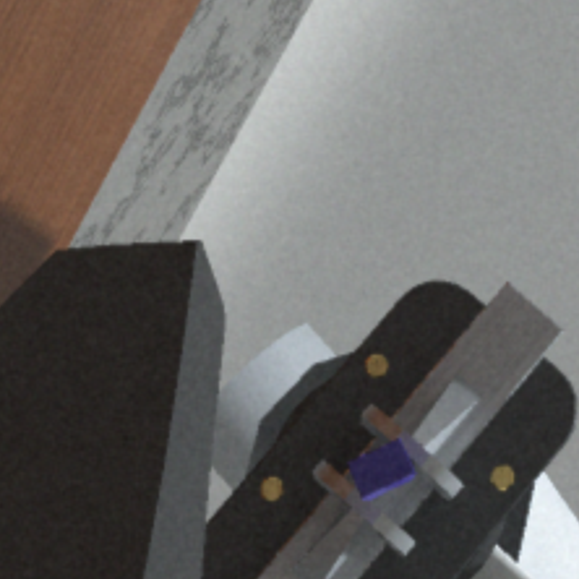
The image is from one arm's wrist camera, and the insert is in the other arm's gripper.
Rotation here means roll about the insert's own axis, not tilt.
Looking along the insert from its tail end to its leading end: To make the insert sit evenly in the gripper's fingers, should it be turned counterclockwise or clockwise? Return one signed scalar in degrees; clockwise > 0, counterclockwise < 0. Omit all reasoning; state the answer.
25
